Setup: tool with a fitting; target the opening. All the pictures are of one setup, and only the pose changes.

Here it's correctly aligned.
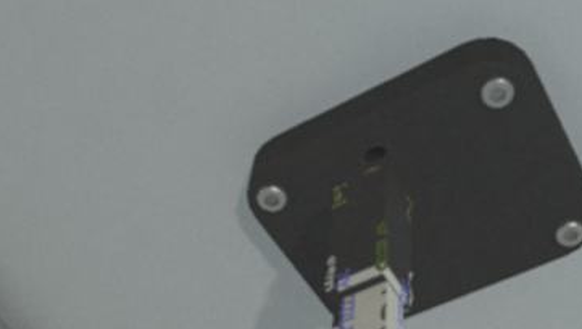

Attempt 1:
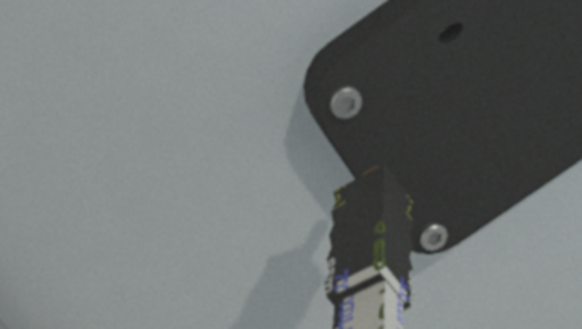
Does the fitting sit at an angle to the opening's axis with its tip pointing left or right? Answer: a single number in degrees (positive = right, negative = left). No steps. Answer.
19
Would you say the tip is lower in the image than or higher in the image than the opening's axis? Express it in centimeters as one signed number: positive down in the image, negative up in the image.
1.93
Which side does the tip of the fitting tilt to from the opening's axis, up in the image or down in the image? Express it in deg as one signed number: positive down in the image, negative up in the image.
-7
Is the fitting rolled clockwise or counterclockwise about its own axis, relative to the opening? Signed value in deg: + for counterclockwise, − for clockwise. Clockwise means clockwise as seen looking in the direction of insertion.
3
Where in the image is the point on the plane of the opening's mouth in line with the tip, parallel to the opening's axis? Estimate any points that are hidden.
(366, 162)
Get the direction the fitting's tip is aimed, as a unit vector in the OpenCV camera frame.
[0.03, -0.70, 0.72]
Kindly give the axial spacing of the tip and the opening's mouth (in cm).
0.39 cm

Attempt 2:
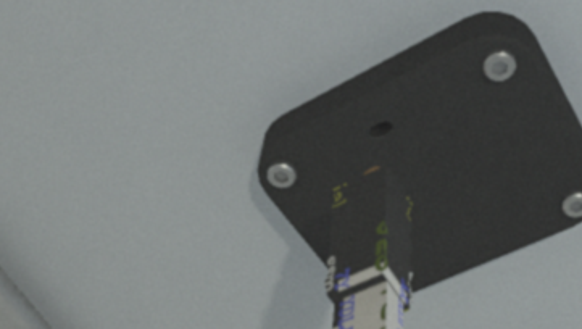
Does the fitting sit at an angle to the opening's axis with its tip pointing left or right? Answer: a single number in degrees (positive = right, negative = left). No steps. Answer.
-1
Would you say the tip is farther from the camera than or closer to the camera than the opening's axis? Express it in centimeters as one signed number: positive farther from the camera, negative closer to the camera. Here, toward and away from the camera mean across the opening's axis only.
0.12
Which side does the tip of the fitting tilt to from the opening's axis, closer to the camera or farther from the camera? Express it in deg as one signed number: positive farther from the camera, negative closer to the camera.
2
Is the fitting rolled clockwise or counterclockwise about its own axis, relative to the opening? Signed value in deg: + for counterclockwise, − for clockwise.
-2
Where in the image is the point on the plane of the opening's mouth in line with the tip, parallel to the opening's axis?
(376, 135)
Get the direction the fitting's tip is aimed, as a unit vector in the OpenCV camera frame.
[0.03, -0.70, 0.72]
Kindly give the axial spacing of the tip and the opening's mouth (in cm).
1.04 cm

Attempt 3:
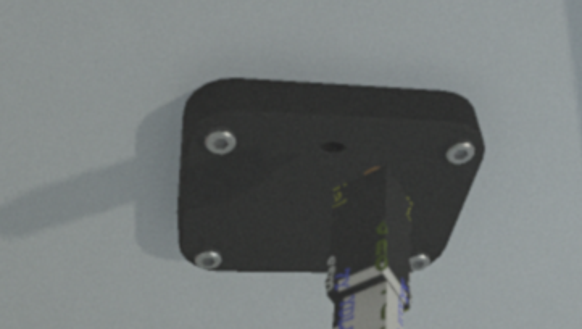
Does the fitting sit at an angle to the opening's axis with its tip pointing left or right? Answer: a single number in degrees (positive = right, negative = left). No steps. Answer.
8
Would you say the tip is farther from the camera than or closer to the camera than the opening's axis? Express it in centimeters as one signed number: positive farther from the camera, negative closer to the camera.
-0.46
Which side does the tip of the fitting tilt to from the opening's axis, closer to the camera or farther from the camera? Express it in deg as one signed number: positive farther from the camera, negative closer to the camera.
14
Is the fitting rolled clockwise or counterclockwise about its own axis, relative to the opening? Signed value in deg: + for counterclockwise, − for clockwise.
40
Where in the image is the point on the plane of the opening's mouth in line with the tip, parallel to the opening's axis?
(363, 121)
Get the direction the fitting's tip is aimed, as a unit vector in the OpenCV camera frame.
[0.03, -0.70, 0.72]
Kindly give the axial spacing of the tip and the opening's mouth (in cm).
1.14 cm

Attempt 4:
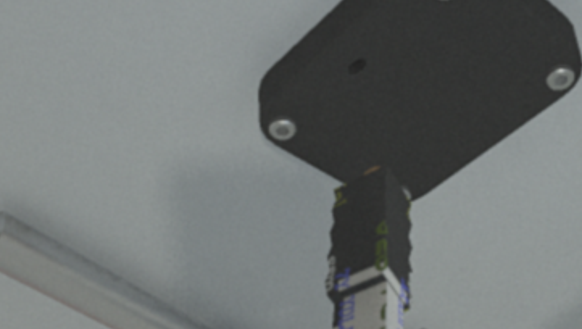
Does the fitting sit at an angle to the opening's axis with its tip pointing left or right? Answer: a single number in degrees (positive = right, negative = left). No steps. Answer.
4
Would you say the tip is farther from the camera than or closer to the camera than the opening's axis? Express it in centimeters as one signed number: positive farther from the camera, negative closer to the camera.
-0.23
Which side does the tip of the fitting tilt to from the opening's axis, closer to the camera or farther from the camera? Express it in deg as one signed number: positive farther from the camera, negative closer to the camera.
15
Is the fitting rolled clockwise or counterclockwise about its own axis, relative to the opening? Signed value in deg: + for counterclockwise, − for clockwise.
-18
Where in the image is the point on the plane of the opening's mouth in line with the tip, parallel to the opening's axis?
(362, 57)
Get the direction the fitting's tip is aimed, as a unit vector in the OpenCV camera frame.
[0.03, -0.70, 0.72]
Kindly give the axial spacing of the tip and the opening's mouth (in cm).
2.63 cm

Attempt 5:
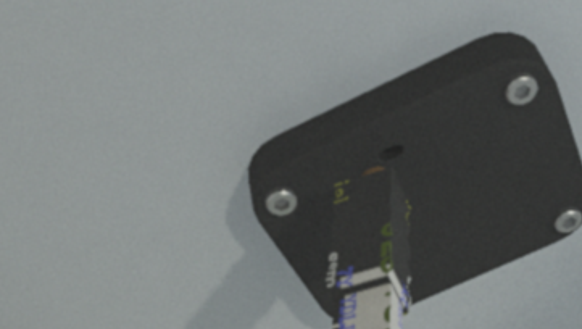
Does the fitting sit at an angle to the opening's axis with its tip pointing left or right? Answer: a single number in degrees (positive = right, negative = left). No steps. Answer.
11
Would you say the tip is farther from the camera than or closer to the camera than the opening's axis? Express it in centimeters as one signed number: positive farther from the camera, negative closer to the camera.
0.13
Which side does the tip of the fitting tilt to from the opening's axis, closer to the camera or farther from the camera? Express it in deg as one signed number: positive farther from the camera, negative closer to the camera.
7
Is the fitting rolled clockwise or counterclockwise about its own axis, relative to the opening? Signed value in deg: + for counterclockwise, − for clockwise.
-2
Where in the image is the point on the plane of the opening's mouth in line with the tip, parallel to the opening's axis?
(372, 166)
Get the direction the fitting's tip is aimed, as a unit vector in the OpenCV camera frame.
[0.03, -0.70, 0.72]
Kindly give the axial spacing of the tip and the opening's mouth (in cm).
0.16 cm

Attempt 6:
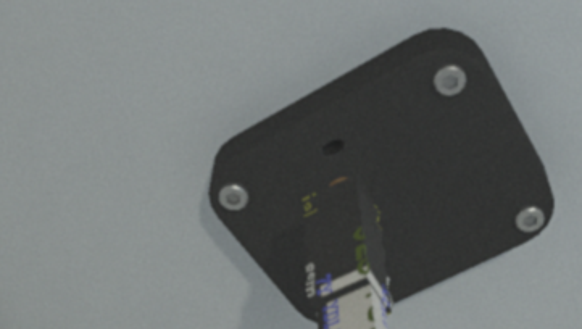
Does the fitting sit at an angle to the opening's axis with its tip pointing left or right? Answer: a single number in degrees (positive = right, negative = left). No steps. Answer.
-3
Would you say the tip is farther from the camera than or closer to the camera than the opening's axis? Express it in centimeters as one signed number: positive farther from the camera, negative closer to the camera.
0.18
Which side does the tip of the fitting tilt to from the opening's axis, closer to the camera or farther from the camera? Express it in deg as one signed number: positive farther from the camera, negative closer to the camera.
0
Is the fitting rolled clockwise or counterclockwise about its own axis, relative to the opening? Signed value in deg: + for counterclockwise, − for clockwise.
-4
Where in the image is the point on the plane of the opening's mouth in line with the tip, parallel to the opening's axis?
(339, 158)
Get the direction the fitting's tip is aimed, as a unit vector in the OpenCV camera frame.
[-0.07, -0.67, 0.74]
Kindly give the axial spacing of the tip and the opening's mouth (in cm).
0.78 cm

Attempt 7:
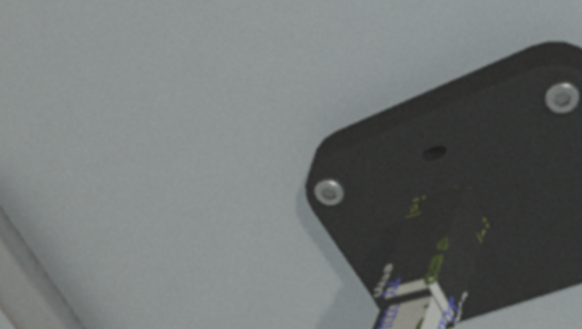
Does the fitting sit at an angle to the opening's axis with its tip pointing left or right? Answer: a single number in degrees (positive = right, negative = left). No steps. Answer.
8
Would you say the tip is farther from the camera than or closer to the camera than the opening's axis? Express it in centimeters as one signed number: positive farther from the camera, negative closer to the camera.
0.25
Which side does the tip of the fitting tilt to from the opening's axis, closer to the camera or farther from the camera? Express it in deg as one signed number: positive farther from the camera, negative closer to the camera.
0
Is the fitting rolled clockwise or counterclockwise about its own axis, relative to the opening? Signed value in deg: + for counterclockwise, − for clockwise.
-1
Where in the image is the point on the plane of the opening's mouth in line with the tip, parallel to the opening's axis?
(461, 171)
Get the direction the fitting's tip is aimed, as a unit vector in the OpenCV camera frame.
[0.26, -0.66, 0.71]
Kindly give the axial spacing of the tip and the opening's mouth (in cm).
0.56 cm
